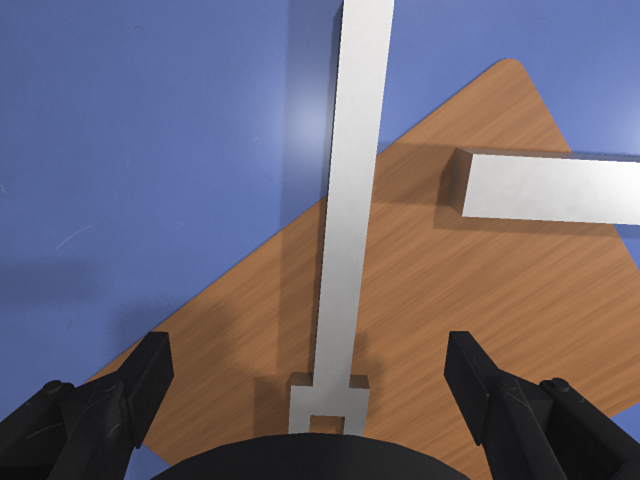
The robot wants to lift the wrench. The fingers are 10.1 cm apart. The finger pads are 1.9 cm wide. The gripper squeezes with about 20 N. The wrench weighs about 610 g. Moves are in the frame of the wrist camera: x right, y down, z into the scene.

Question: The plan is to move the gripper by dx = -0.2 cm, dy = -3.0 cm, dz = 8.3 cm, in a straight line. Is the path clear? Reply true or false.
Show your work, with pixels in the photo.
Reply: Path of the gripper's tip: (310, 353) to (310, 260)
Height above the table: 8.2 cm to -0.6 cm
After 8.4 cm, a finger hits the table at (216, 248).
Answer: false
